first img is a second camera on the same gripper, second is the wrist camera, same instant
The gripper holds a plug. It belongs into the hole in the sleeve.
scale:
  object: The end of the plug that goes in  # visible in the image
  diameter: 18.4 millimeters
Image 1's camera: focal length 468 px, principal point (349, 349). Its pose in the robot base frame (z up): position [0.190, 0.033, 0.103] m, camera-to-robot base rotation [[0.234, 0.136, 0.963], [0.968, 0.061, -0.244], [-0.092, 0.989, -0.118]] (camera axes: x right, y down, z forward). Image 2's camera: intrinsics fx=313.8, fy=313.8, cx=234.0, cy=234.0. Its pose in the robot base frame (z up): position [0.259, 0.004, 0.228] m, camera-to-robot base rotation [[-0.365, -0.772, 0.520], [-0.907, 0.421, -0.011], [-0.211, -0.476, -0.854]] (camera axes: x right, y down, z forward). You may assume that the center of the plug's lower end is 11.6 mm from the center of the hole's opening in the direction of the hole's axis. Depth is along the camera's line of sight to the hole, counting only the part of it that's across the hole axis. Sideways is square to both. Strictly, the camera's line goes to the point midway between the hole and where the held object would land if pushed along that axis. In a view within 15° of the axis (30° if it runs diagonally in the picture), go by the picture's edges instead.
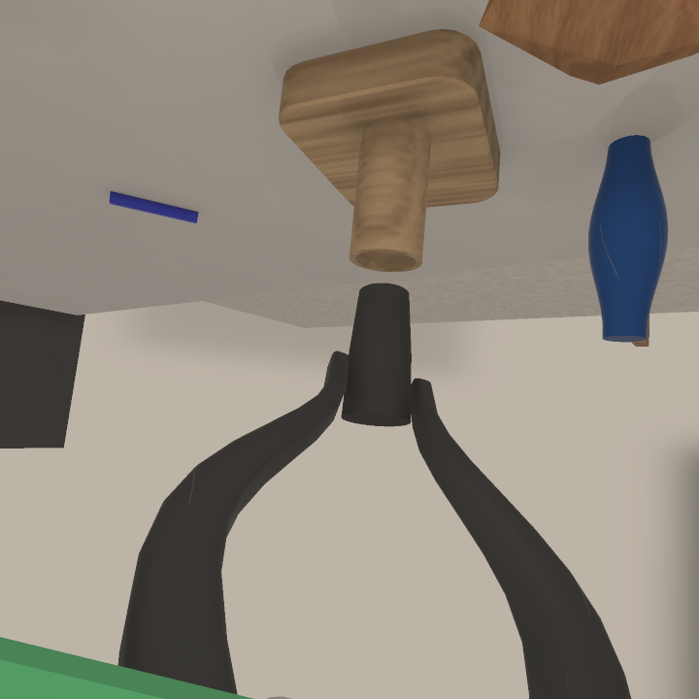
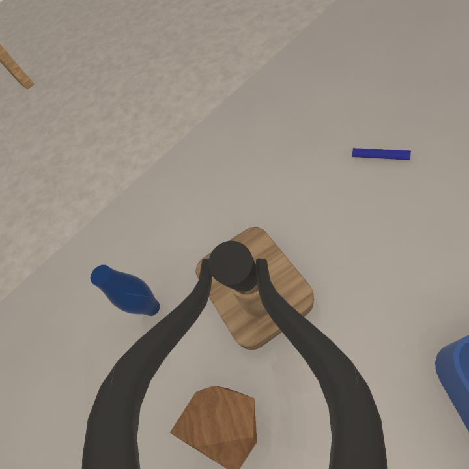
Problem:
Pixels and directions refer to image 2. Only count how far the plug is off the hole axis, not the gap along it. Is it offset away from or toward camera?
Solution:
Toward
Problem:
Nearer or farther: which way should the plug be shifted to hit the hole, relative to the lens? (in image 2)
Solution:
Farther
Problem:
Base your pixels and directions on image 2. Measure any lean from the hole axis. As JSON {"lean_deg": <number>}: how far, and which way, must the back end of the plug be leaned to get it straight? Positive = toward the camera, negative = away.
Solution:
{"lean_deg": -11}
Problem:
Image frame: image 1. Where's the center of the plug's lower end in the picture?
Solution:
(384, 294)
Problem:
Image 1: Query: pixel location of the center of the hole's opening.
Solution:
(385, 261)
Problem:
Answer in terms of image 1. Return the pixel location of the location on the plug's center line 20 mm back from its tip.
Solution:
(379, 356)
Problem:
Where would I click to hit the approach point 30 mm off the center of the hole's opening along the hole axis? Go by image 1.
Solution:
(377, 354)
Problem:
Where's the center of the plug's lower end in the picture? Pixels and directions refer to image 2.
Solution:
(244, 277)
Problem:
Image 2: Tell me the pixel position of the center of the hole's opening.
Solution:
(247, 278)
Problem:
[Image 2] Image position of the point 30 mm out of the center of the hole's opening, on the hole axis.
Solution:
(236, 257)
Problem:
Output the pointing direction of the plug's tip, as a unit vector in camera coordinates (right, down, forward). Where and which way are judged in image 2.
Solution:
[0.18, 0.29, 0.94]
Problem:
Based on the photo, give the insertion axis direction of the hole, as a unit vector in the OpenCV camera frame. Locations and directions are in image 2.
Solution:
[0.21, 0.48, 0.85]
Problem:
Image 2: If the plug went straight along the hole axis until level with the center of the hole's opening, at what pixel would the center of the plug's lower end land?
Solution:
(247, 284)
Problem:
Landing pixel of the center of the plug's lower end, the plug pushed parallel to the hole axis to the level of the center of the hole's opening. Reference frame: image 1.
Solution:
(387, 257)
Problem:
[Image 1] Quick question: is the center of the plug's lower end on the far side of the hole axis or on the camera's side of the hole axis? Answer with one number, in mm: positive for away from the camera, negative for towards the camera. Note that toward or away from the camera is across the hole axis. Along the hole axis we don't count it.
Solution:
-3.5
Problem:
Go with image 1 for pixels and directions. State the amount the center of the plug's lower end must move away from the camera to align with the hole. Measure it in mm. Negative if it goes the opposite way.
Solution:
+3.5
